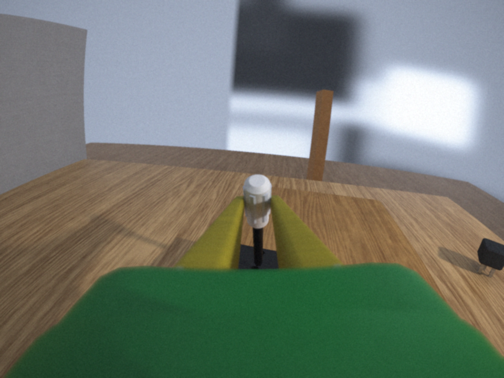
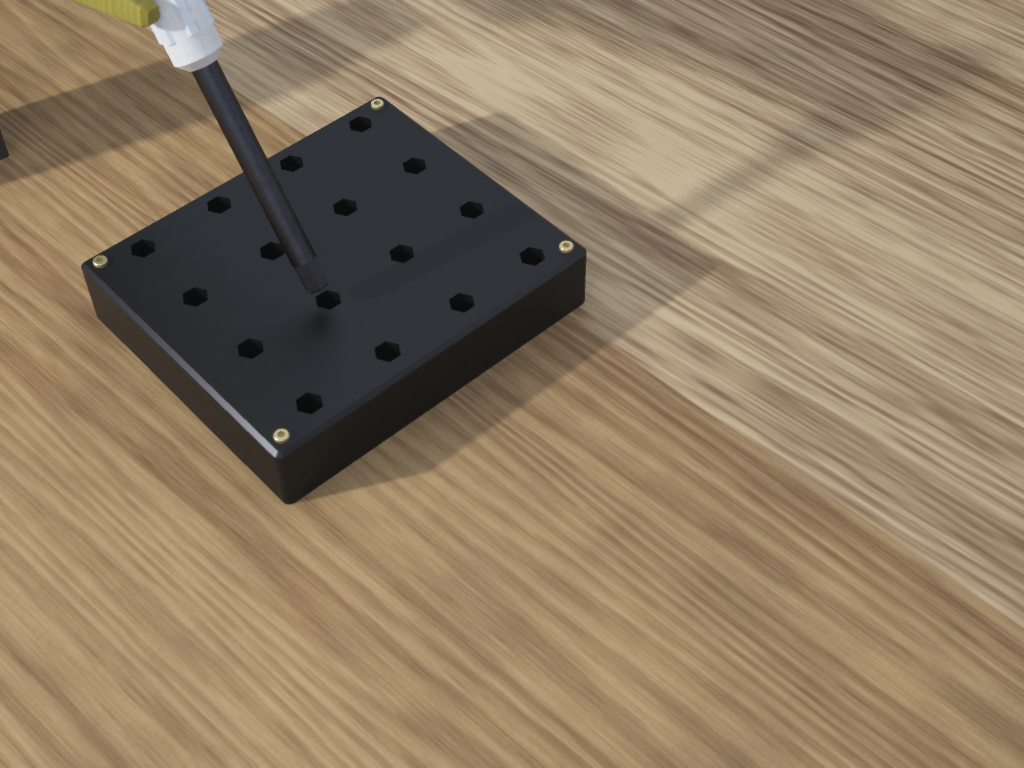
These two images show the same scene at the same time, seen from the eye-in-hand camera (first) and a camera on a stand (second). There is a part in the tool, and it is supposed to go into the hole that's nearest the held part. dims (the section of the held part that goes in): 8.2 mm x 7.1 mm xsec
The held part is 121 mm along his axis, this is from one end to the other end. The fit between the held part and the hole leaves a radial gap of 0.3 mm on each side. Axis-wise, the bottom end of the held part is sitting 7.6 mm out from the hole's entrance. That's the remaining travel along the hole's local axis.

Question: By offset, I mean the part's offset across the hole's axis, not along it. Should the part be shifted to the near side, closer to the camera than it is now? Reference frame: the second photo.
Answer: No
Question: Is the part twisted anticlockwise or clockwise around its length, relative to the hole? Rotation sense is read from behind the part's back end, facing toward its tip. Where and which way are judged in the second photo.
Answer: Anticlockwise
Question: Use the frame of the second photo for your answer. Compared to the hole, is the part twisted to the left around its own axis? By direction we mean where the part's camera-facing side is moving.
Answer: No
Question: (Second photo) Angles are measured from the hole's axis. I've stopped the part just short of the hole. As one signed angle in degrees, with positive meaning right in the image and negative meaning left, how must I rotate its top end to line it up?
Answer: 17.4°
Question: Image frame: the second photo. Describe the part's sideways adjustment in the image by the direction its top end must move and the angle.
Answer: Right, 17.4°
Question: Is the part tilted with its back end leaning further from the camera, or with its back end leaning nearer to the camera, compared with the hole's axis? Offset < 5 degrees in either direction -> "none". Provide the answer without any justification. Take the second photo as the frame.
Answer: Further
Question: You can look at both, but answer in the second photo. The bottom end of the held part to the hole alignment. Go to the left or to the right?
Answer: Right
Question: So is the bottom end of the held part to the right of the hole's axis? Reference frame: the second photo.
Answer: No
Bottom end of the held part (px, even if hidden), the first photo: [258, 262]
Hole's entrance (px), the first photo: [254, 268]
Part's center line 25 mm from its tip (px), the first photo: [258, 252]
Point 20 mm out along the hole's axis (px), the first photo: [256, 252]
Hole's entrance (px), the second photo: [328, 299]
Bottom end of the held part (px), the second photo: [318, 287]
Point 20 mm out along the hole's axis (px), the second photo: [321, 255]
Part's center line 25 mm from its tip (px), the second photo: [282, 218]
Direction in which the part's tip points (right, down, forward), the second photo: [0.38, 0.82, 0.44]
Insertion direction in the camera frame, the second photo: [0.01, 0.64, 0.77]
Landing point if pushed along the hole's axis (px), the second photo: [320, 304]
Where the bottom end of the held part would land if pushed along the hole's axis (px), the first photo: [257, 268]
